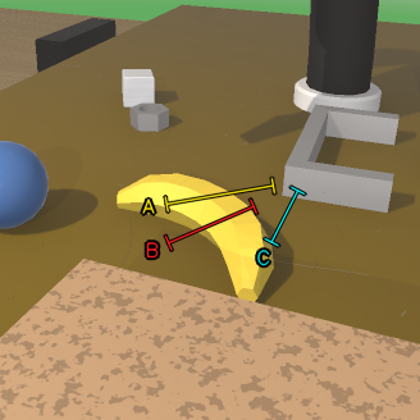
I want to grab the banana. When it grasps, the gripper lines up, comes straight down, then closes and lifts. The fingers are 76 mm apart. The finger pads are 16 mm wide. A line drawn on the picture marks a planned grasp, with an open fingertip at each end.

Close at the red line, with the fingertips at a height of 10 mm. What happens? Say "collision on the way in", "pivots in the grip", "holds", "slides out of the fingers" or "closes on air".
holds
